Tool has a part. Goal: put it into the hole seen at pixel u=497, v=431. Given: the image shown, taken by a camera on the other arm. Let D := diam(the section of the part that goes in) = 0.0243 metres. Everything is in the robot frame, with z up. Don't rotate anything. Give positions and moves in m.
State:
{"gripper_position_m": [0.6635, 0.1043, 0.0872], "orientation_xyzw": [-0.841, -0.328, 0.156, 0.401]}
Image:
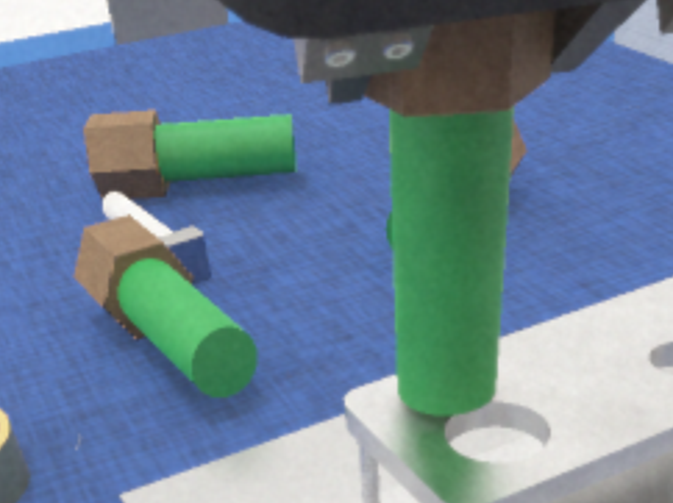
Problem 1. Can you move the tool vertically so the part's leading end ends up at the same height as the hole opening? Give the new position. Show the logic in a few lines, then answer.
Now at [0.6635, 0.1043, 0.0872]
Move by [0.0000, 0.0000, -0.0017]
x: 0.6635 + 0.0000 = 0.6635
y: 0.1043 + 0.0000 = 0.1043
z: 0.0872 - 0.0017 = 0.0855
=> [0.6635, 0.1043, 0.0855]
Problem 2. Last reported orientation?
[-0.841, -0.328, 0.156, 0.401]
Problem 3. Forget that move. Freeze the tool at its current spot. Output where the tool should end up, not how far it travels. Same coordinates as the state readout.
[0.6635, 0.1043, 0.0872]
